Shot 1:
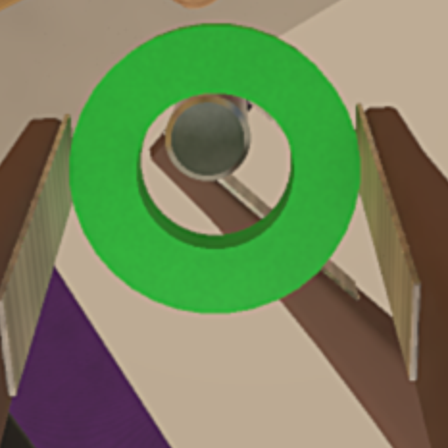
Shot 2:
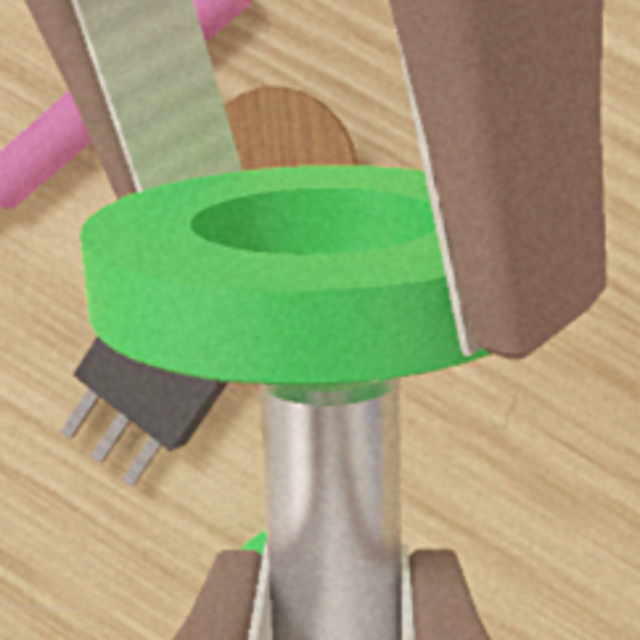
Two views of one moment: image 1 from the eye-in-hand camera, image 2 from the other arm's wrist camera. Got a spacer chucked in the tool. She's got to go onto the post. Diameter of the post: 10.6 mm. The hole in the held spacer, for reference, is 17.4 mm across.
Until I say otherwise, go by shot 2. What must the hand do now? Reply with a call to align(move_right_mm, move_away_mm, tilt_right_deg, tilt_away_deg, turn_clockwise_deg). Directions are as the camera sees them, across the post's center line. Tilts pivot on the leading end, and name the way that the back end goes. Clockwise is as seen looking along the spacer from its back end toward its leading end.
align(0.6, 1.9, 0, 0, 0)
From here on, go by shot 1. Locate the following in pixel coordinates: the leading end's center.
x=216, y=161
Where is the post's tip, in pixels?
x=207, y=139
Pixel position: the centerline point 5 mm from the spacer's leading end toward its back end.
x=215, y=169
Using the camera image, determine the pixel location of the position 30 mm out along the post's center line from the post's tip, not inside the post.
x=200, y=194
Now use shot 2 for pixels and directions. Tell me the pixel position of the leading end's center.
x=319, y=302
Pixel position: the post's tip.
x=329, y=368
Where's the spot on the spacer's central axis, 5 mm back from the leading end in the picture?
x=317, y=232
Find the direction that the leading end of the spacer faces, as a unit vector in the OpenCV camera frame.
[0.02, 0.90, 0.43]
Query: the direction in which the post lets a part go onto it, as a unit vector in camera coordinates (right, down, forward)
[0.01, 0.90, 0.43]
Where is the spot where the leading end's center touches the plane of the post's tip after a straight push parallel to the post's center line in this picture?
x=322, y=378
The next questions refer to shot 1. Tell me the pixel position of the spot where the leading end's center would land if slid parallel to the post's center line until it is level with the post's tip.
x=216, y=152
